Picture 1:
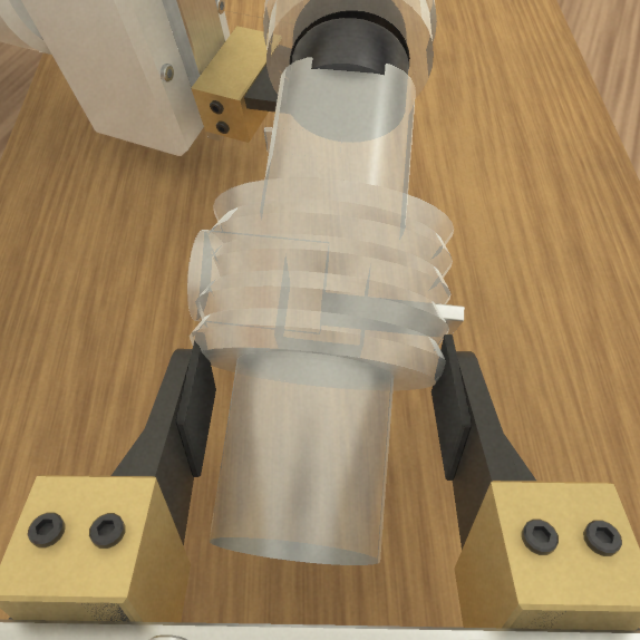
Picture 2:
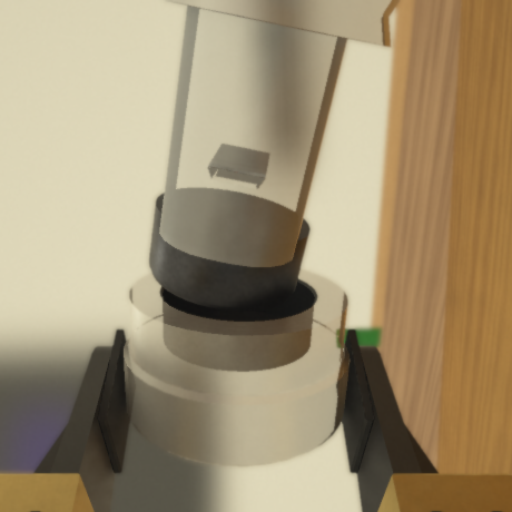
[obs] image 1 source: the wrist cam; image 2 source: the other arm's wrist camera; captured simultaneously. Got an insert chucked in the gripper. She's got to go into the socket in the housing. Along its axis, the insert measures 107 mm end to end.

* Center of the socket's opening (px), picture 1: [349, 66]
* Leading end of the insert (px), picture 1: [350, 62]
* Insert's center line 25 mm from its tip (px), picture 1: [340, 154]
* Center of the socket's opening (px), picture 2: [238, 291]
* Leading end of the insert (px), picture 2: [222, 276]
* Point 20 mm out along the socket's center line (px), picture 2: [242, 181]
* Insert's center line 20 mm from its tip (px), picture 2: [242, 169]
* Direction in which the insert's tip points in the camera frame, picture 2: [-0.18, 0.86, 0.47]
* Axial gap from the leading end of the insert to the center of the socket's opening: 2.5 mm
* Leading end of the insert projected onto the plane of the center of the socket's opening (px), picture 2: [221, 289]
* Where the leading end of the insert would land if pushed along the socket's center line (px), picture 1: [350, 55]
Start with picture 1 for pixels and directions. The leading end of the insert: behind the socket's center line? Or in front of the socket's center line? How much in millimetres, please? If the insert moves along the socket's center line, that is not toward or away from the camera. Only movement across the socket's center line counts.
3.2 mm in front
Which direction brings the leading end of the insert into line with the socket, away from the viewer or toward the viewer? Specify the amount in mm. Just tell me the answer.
3.2 mm away
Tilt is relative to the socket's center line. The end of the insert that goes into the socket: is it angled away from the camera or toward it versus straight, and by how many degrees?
Toward the camera, 9°
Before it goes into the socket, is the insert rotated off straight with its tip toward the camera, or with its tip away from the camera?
It's rotated with its tip toward the camera.
